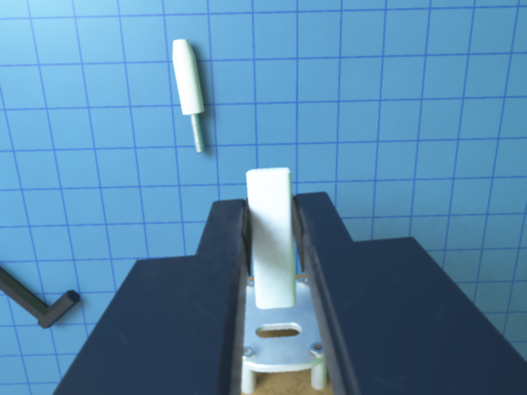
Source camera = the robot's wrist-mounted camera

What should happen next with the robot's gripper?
It's lined up and straight, so push it straight in.
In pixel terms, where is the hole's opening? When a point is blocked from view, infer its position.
(278, 330)
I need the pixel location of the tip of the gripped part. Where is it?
(276, 305)
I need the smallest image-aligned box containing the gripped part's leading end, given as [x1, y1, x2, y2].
[258, 301, 294, 309]
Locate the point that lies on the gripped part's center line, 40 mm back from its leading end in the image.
(270, 196)
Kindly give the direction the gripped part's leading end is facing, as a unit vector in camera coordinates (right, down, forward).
[0.06, 0.95, 0.30]
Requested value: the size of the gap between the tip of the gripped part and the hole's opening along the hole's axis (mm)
10.2 mm
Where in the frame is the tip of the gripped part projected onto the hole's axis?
(276, 305)
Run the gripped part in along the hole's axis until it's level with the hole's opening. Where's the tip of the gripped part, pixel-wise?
(278, 330)
